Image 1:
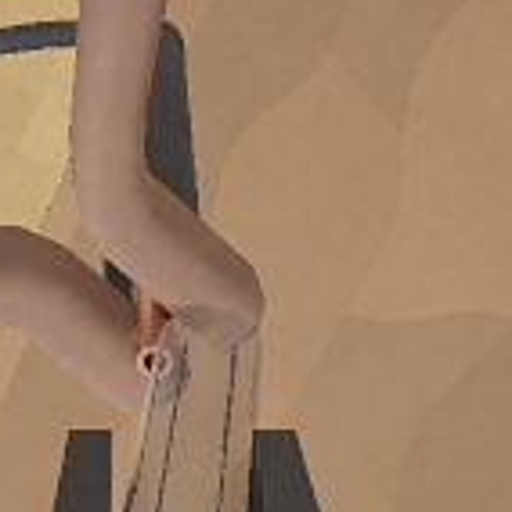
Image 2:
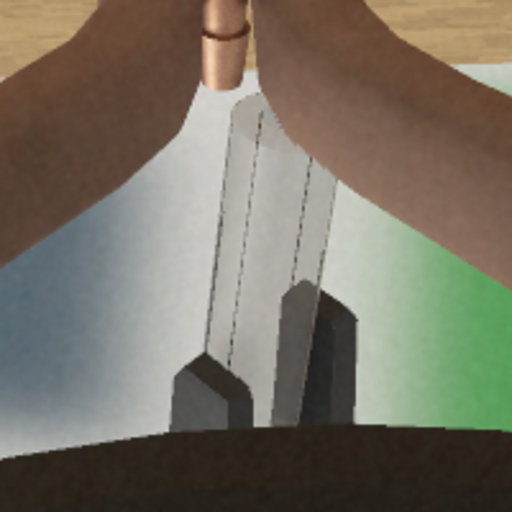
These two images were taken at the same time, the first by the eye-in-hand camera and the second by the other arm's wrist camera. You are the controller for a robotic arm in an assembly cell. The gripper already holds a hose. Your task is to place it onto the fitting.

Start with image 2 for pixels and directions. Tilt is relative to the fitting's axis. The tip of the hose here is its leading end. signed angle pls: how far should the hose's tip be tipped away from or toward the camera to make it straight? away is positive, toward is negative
-4°
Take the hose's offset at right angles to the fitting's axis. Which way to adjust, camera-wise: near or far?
Near.
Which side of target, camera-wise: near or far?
Far.
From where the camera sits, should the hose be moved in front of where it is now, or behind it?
in front
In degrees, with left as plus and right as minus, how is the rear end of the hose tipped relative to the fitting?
+4°
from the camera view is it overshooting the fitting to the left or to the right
to the right
